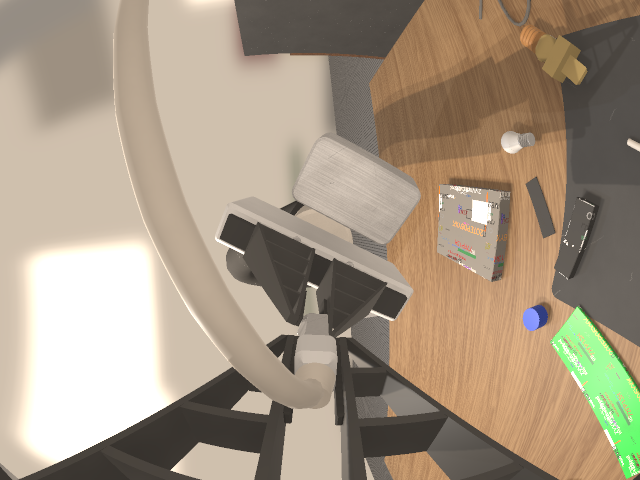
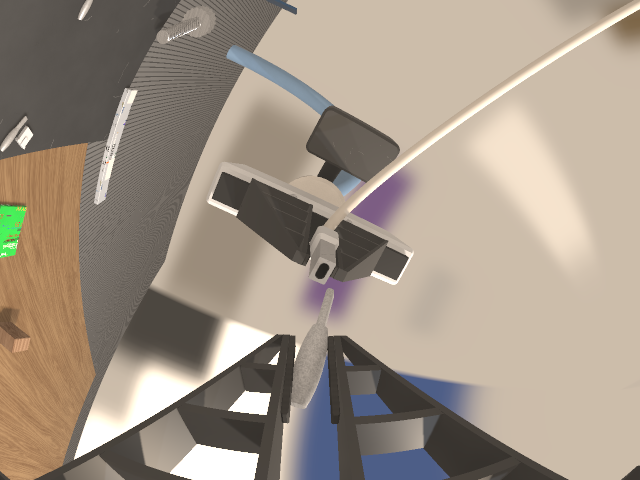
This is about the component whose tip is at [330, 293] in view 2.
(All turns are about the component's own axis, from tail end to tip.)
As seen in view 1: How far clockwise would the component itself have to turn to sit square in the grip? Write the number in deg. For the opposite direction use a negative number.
-3
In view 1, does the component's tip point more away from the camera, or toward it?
Toward
